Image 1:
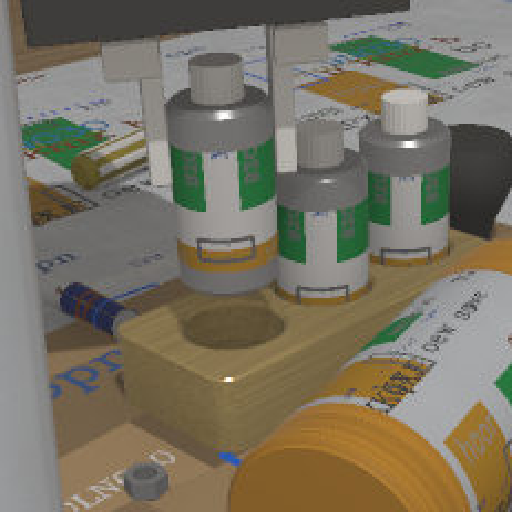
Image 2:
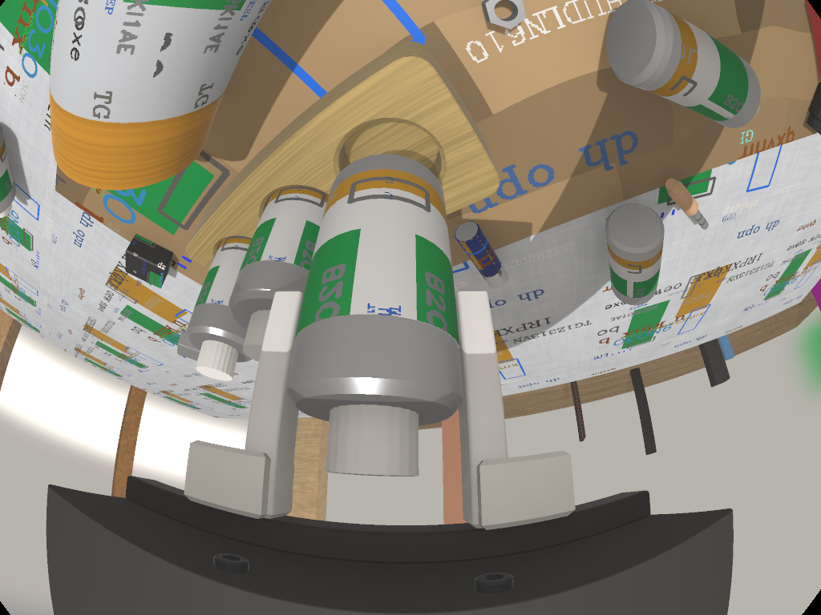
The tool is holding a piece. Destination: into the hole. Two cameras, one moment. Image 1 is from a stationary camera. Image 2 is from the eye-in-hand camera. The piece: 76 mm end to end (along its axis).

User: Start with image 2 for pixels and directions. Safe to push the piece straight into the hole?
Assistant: Yes. It's lined up and straight, so push it straight in.

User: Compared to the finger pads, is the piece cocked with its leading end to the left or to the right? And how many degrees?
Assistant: 0°
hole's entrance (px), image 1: (233, 323)
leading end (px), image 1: (230, 277)
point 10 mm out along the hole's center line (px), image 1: (231, 298)
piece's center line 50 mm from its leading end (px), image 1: (220, 138)
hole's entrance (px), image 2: (389, 168)
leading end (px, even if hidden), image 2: (386, 198)
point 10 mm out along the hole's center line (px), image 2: (388, 184)
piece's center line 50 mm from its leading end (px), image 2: (377, 350)
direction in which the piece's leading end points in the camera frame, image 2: [0.01, -0.85, 0.53]
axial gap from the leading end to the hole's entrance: 18.5 mm
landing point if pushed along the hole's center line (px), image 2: (389, 166)
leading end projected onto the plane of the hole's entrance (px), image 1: (233, 324)

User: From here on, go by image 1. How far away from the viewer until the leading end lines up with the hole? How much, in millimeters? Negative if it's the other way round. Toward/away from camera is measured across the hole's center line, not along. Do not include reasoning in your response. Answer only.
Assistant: 0.6

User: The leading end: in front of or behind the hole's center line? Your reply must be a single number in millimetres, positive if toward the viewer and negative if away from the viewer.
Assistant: 0.6

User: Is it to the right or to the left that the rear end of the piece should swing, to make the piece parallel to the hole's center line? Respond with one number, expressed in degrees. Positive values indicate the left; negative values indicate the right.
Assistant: 0
